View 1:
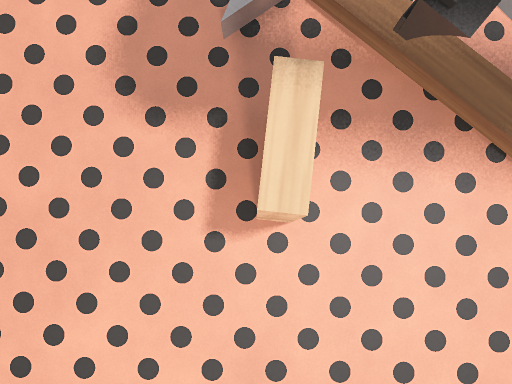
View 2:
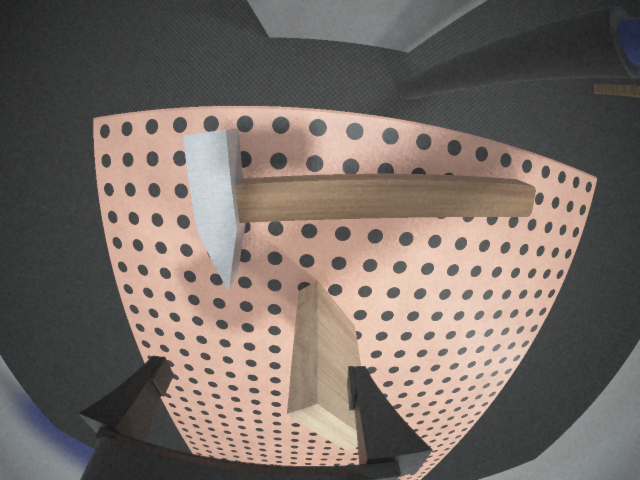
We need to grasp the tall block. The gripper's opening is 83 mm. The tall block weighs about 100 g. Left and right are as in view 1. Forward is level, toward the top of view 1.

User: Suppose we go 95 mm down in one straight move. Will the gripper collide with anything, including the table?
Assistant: No.
